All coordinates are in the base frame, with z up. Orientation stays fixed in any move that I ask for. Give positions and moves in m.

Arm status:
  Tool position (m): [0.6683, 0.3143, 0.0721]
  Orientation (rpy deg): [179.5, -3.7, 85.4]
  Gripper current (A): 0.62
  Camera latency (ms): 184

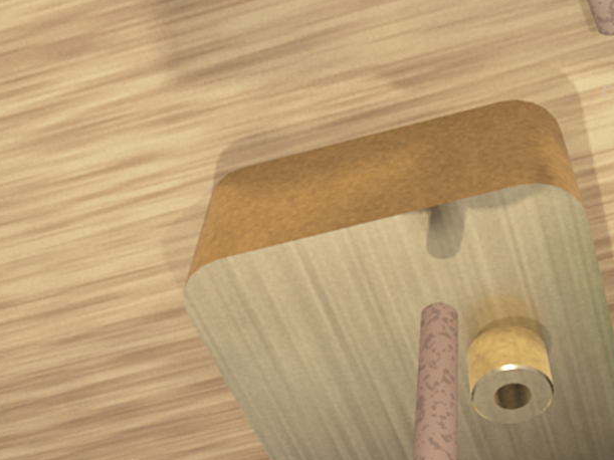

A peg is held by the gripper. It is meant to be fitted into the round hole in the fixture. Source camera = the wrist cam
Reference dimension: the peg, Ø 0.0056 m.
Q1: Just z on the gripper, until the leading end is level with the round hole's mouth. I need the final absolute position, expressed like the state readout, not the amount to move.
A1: [0.6683, 0.3143, 0.0691]
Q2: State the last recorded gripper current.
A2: 0.62 A
